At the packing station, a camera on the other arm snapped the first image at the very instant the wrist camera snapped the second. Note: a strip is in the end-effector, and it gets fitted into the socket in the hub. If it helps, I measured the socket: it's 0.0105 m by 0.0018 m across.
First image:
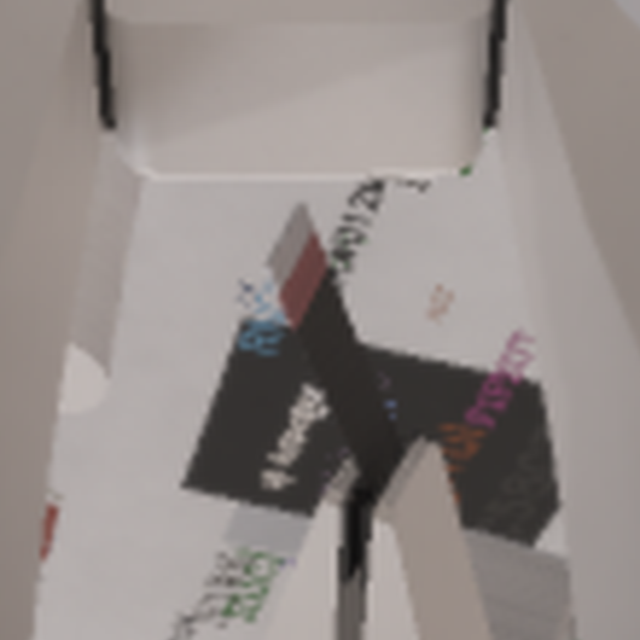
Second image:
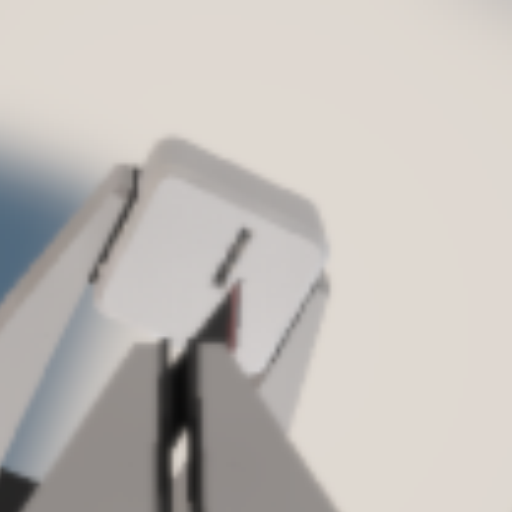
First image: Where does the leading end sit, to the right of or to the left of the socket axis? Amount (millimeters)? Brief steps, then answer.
Leading end at (284, 233), socket at (283, 72)
Gap along the axis ≈ 19.5 mm
Pushed straight in, it lands at (281, 72)
Its miss has a component of 1.5 px to the left
Scale that way ≈ 10.63 px/mm
Offset = 1.5 / 10.63 = 0.1 mm
Answer: 0.1 mm left
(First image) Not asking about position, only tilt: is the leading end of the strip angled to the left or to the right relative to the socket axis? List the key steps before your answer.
Leading end at (284, 233)
30 mm back along its center line: (356, 403)
If it were straight, that would be at (287, 433)
The difference has a component of 69.6 px to the right
At about 8.72 px/mm, that's 69.6 / 8.72 = 8.0 mm
Its tail end leans asin(8.0 / 30) = 15° that way, so its leading end points to the left
Answer: Left
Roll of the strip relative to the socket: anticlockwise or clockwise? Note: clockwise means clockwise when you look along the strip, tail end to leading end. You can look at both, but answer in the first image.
Anticlockwise
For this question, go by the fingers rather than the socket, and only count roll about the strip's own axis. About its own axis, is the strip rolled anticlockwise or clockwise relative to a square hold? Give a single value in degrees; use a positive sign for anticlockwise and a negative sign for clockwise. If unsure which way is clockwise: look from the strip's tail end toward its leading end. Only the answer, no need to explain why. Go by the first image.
-3
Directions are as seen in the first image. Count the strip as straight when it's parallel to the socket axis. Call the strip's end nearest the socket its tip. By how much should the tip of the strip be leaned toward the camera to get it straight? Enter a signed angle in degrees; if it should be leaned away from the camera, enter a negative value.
-7°
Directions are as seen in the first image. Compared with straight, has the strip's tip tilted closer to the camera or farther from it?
Closer to the camera.
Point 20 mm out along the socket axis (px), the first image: (285, 237)
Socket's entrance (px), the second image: (231, 258)
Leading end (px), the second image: (238, 311)
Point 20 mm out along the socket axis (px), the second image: (237, 313)
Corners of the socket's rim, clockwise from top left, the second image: (242, 227), (252, 232), (221, 288), (211, 284)
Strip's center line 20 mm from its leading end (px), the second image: (216, 343)
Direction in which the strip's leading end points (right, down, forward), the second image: [0.15, -0.21, 0.96]
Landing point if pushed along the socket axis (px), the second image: (232, 258)
